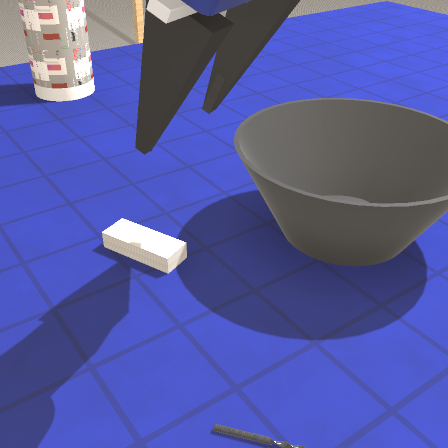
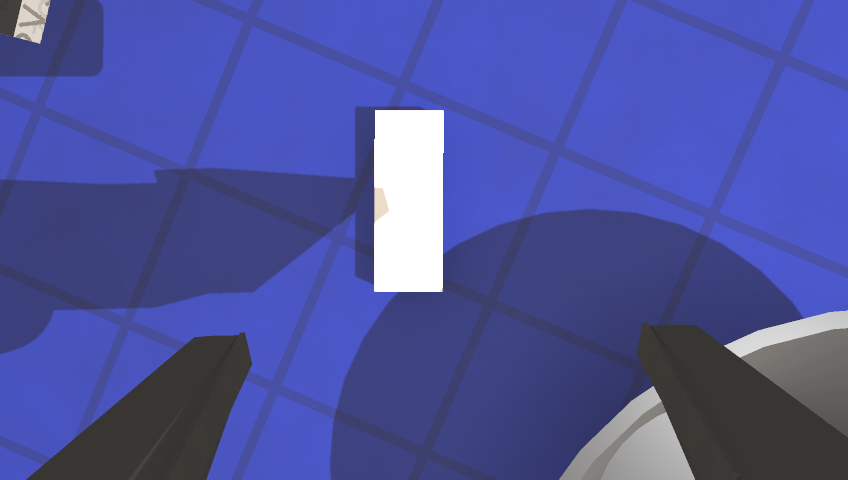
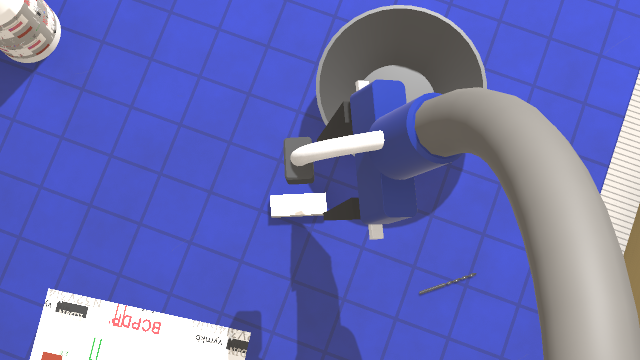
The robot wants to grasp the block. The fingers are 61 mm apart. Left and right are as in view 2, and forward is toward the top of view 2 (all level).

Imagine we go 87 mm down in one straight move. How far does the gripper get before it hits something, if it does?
About 45 mm
